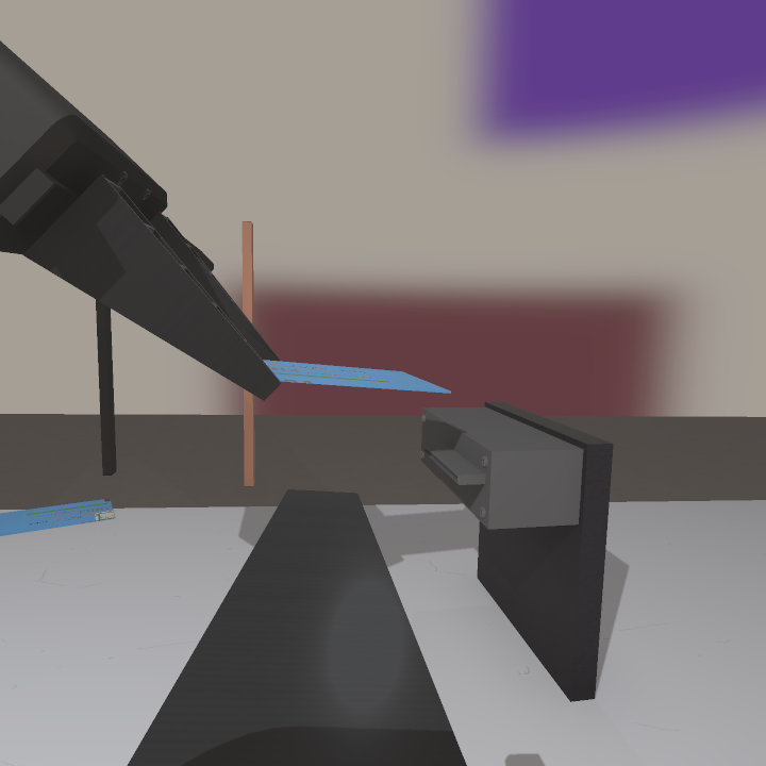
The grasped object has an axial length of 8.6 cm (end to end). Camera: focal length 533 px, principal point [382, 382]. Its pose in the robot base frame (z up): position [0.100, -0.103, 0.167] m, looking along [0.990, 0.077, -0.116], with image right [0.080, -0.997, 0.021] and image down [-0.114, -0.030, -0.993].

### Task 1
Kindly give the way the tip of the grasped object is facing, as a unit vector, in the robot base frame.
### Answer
[0.43, -0.90, -0.09]

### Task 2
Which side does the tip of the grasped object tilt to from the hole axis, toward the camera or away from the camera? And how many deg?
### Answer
away, 11.4 deg

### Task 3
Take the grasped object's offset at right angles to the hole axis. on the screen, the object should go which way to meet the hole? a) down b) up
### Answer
a

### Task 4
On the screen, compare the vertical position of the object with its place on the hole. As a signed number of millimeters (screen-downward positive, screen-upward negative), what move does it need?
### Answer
+38.2 mm

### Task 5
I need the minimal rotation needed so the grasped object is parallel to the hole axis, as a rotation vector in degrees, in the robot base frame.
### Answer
[-5, -1, -11]

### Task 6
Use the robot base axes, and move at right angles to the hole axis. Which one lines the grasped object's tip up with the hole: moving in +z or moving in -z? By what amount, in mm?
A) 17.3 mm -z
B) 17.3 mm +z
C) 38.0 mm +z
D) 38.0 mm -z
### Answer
D

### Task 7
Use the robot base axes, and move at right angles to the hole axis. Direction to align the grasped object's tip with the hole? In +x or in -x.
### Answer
-x

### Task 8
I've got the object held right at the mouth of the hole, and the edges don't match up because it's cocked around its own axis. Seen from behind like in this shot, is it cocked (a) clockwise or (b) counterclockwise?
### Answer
a

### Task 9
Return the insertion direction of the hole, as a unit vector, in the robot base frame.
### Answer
[0.26, -0.97, 0.00]

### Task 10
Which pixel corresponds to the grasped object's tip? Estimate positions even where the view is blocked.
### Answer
[424, 381]

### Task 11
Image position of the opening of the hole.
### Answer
[438, 462]

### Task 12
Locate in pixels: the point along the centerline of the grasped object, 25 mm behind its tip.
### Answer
[375, 377]

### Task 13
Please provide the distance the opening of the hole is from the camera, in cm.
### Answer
25.7 cm

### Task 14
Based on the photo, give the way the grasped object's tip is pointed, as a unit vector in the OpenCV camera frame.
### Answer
[0.93, 0.07, 0.37]

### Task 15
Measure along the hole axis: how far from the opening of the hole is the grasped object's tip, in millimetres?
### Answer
6.9 mm

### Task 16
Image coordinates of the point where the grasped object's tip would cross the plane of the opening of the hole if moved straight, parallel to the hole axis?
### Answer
[438, 381]

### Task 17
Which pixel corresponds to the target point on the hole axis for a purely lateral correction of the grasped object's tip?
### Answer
[424, 462]
